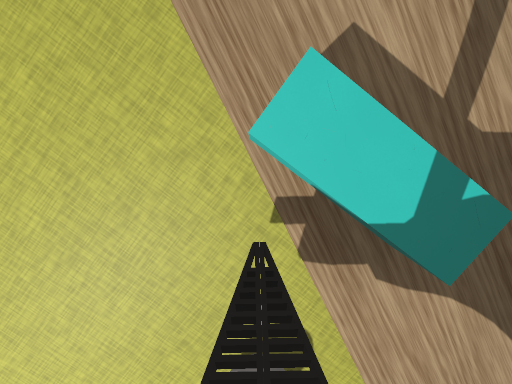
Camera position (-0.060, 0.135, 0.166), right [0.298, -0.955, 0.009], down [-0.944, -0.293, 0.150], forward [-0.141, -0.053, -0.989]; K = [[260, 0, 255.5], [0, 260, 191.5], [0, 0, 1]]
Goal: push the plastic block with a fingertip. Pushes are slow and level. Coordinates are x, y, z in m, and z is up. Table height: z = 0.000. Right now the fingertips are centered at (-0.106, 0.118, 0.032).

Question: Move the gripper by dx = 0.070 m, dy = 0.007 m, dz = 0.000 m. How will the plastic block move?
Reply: It slides, and turns clockwise by about 20° (seen from above).

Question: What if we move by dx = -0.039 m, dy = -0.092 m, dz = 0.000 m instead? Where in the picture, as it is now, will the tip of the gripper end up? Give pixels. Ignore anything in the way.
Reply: (391, 352)
